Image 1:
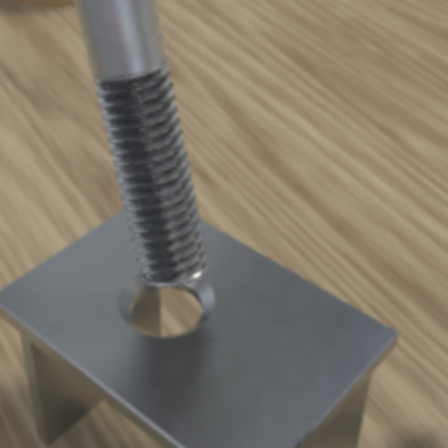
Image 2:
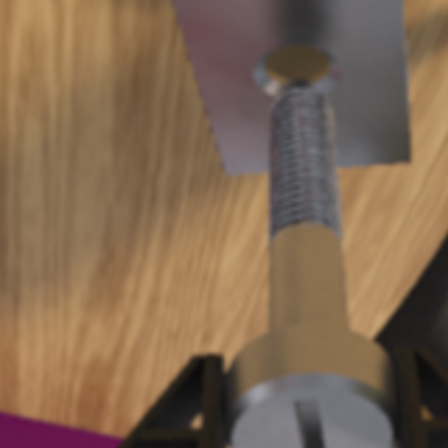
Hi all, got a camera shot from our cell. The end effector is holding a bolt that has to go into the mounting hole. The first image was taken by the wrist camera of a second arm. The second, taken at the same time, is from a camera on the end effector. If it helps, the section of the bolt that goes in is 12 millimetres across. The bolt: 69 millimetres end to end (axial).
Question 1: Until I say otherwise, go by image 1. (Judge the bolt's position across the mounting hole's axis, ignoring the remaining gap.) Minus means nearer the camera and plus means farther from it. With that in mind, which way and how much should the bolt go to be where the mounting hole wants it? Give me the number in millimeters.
+0.8 mm
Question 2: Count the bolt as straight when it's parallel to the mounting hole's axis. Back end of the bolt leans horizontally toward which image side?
Left
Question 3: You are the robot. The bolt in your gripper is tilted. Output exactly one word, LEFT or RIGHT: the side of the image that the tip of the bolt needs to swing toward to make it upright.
LEFT
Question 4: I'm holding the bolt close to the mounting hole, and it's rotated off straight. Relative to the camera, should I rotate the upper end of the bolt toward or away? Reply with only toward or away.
toward
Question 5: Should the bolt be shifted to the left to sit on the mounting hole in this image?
Yes
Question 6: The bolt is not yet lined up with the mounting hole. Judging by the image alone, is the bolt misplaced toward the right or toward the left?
Toward the right
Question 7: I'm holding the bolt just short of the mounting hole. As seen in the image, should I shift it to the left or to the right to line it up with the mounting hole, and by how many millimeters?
To the left, 1.6 mm
